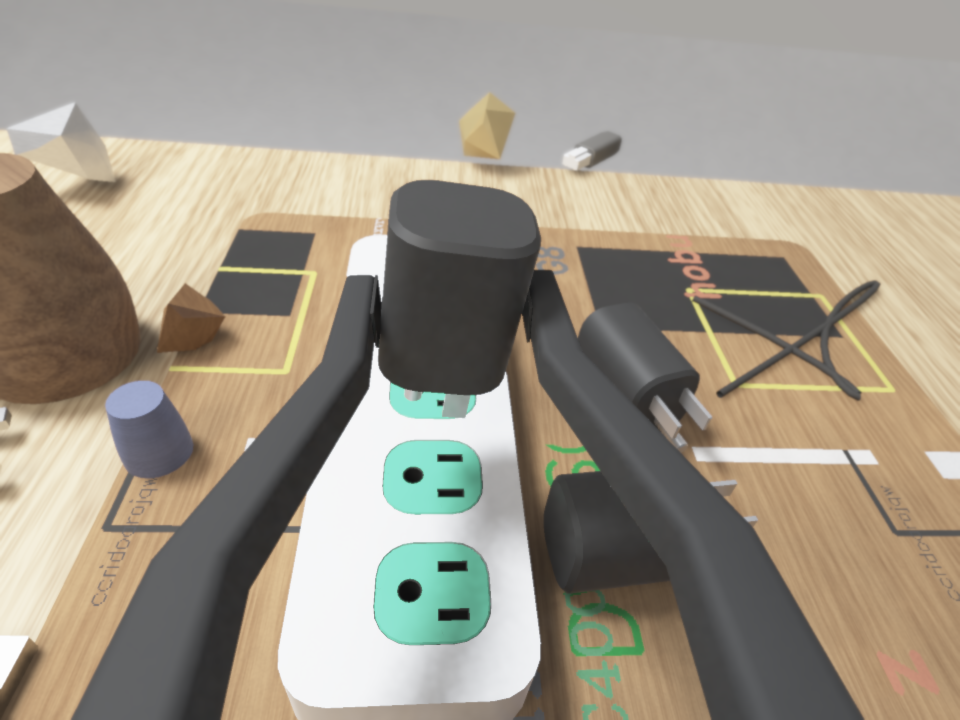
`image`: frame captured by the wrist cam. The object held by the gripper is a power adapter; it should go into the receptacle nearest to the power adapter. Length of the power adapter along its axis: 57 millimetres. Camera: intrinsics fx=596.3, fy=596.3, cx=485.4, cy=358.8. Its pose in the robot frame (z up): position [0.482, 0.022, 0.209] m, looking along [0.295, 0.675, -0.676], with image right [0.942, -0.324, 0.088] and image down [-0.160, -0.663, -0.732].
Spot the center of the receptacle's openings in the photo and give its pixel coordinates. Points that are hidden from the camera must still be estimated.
(433, 475)

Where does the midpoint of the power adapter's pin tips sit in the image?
(434, 397)

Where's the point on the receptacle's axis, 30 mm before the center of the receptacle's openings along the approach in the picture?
(436, 406)

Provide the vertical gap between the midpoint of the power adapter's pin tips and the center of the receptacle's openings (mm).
27

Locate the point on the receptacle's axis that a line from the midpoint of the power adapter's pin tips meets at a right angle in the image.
(435, 415)

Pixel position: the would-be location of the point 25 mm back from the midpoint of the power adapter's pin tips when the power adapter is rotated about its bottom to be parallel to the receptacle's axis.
(437, 327)

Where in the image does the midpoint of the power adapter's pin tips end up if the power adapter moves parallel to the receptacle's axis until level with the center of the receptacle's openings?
(431, 457)

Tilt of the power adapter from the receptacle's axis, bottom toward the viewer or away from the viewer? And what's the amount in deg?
0.1° toward

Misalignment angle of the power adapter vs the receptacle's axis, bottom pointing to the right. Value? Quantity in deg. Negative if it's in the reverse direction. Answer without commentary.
-5.1

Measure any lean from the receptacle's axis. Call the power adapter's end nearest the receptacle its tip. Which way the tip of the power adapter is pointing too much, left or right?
It points too much to the left.

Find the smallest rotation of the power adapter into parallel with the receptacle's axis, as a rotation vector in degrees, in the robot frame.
[-1, -5, 0]

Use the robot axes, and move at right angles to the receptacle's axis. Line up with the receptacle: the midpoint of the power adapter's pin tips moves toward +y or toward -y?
-y

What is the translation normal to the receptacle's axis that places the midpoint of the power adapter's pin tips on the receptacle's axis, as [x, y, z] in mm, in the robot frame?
[-1.3, -6.3, 0.0]

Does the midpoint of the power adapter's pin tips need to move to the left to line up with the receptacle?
No

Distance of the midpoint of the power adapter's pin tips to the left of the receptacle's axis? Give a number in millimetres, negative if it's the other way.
+1

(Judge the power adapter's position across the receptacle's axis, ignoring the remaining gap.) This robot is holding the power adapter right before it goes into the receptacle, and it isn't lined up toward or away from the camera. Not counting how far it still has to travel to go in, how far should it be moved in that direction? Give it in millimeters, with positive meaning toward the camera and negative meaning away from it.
+6 mm

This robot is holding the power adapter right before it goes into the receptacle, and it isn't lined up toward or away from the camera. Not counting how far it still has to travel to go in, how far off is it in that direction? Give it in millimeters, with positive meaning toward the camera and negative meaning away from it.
-6 mm

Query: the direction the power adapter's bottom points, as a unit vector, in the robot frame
[-0.09, 0.03, -1.00]
